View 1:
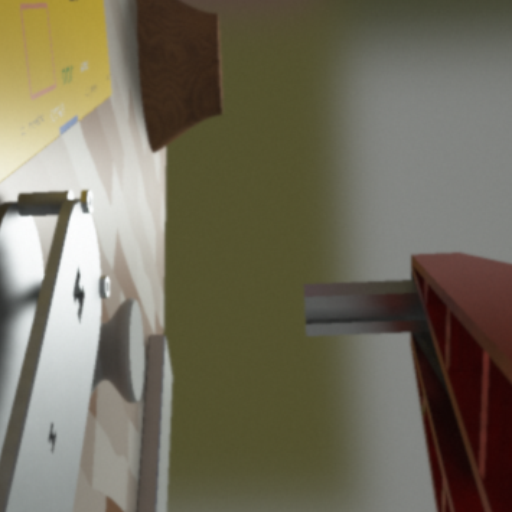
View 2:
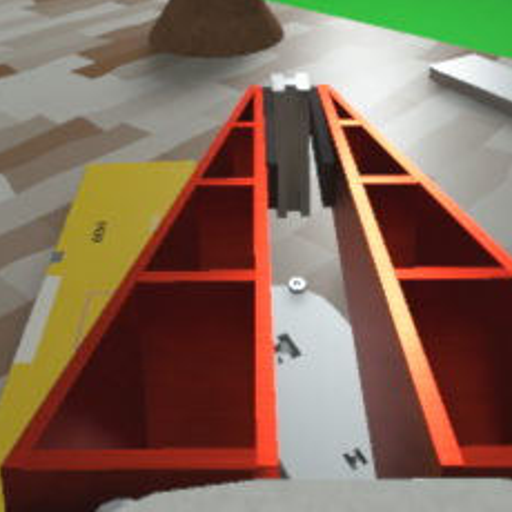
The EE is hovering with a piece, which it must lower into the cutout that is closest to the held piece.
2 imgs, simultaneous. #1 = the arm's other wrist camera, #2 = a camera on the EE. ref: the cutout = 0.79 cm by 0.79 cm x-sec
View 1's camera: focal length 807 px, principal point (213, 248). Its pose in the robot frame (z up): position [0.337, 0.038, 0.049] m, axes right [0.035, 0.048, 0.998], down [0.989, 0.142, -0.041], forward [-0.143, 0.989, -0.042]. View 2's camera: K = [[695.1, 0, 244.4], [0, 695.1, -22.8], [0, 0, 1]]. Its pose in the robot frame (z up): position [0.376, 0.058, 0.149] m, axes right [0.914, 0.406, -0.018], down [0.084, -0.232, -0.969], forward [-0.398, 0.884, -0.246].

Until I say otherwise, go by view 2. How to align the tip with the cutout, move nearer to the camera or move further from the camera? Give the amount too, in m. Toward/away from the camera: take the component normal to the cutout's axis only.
0.0051 m further

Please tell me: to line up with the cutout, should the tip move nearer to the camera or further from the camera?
Further

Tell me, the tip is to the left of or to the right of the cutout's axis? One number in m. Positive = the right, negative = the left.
0.0032

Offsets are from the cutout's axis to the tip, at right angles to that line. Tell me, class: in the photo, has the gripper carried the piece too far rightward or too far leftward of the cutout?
It has carried it too far rightward.

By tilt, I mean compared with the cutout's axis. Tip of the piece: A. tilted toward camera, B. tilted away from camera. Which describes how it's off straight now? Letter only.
B

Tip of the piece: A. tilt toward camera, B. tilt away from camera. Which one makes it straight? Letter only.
A

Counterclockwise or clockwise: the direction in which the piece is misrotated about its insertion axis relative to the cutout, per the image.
clockwise

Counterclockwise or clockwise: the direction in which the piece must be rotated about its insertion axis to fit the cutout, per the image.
counterclockwise
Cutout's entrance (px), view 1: (79, 294)
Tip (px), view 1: (305, 309)
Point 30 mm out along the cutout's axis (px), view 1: (232, 288)
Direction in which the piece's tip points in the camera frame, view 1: [-0.99, 0.05, 0.11]
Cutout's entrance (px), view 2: (279, 349)
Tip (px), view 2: (292, 207)
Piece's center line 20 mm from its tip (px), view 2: (291, 129)
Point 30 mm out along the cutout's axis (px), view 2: (279, 244)
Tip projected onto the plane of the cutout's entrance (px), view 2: (293, 365)
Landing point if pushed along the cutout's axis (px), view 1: (75, 318)
